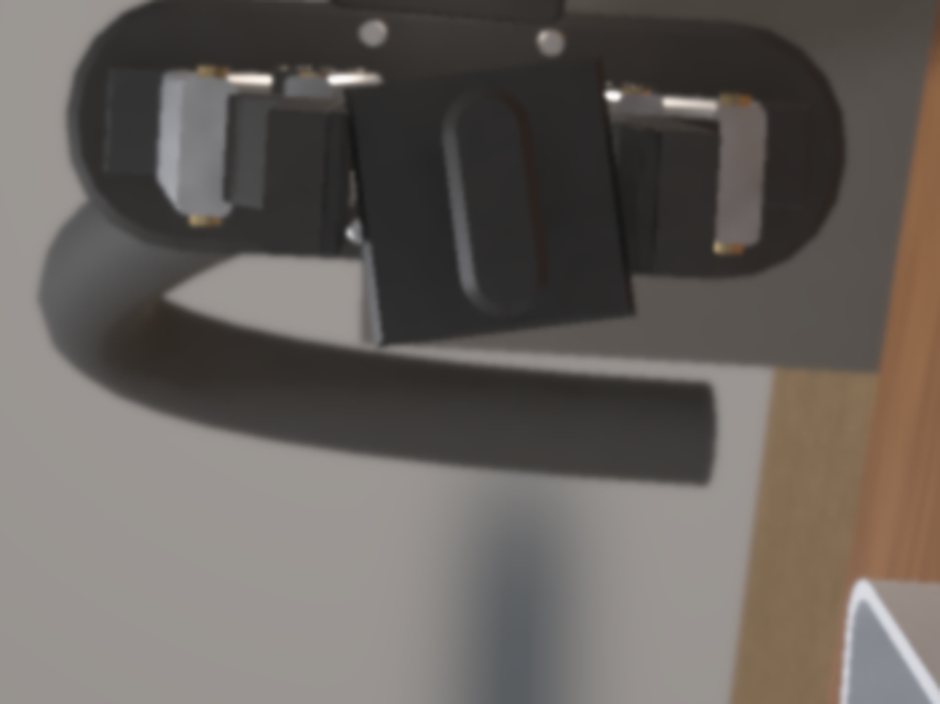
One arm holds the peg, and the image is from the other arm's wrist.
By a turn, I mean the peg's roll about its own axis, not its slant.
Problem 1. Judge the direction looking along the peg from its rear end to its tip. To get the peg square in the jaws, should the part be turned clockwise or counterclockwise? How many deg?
counterclockwise, 10°
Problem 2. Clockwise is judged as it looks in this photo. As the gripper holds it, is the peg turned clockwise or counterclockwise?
counterclockwise
